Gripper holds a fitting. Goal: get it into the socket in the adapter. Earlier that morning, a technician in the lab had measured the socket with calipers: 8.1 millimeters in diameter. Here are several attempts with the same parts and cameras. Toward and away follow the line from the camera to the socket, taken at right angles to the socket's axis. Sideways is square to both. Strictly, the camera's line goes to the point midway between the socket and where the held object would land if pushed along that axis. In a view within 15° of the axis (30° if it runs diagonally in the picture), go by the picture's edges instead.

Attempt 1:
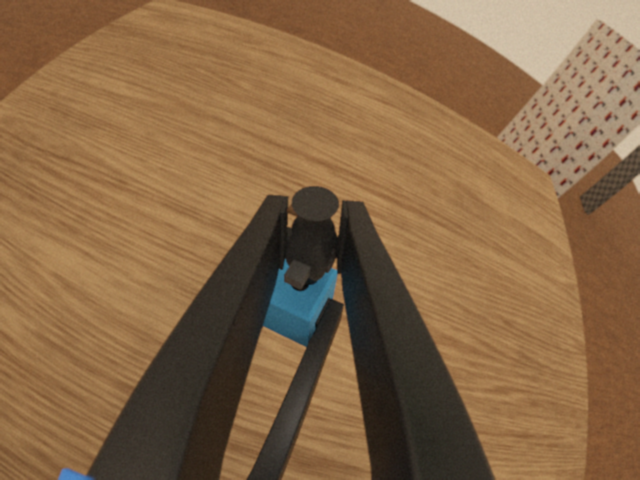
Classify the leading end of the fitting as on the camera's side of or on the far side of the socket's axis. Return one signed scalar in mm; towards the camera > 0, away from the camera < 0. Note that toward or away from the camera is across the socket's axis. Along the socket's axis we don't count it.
-2.5
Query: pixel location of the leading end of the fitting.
(309, 277)
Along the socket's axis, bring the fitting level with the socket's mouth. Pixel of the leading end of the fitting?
(309, 279)
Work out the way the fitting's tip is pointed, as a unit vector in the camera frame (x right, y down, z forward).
[-0.06, 0.60, 0.80]

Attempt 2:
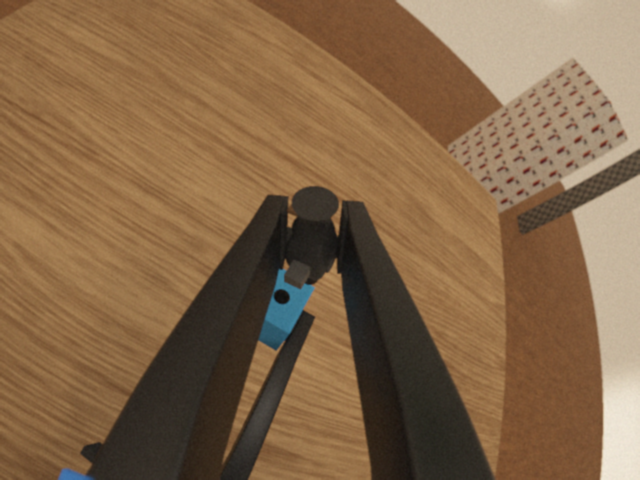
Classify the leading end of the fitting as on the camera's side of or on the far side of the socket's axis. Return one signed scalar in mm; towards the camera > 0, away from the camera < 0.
-4.8
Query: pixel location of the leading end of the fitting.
(309, 277)
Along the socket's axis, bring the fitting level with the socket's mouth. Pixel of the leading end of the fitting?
(298, 296)
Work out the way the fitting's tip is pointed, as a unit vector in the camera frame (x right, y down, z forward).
[-0.06, 0.60, 0.80]

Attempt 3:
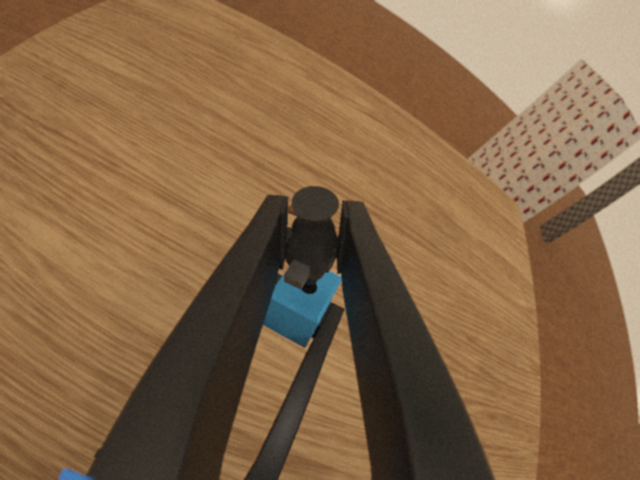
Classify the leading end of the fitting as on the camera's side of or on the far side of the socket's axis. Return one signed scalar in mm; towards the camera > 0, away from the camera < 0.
0.8
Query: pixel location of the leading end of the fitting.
(309, 277)
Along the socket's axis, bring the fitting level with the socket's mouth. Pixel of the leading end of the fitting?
(306, 287)
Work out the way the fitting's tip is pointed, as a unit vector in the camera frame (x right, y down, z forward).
[-0.06, 0.60, 0.80]
